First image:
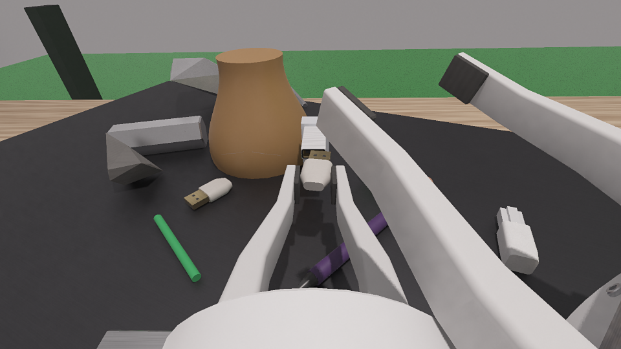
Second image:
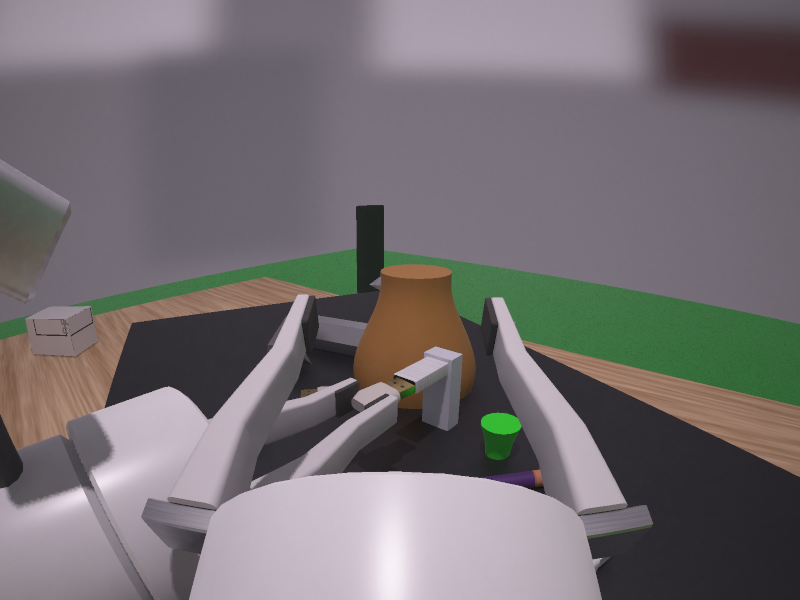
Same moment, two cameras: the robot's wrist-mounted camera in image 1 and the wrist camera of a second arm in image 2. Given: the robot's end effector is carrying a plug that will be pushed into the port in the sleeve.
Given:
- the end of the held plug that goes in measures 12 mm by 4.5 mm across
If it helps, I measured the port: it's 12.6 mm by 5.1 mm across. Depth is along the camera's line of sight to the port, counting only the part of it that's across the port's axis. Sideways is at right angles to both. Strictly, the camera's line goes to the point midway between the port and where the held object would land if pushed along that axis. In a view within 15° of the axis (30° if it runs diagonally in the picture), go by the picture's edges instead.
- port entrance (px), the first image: (313, 153)
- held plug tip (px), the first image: (320, 153)
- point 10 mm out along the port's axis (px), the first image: (312, 162)
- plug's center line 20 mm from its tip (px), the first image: (316, 173)
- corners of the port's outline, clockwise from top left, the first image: (303, 150), (323, 150), (323, 157), (303, 157)
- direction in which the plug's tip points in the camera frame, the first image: [0.12, -0.56, 0.82]
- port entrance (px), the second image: (404, 384)
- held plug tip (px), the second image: (406, 385)
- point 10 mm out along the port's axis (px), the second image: (392, 390)
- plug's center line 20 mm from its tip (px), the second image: (377, 398)
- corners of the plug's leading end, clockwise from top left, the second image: (398, 377), (415, 385), (414, 393), (397, 384)
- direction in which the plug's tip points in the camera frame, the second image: [0.70, -0.19, 0.69]
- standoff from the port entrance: 4.2 mm
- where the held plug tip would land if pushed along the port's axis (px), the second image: (411, 382)
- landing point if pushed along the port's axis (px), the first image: (320, 150)
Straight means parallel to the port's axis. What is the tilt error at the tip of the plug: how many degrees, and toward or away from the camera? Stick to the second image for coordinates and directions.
4° toward the camera
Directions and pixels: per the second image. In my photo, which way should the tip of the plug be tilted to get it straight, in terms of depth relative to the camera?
Away from the camera
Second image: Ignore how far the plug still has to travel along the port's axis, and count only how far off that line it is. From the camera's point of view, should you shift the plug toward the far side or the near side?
The far side
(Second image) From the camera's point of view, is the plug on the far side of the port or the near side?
The near side
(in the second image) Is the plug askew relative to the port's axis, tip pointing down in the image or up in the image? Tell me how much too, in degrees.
4° down
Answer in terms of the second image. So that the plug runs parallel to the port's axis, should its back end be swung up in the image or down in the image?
down
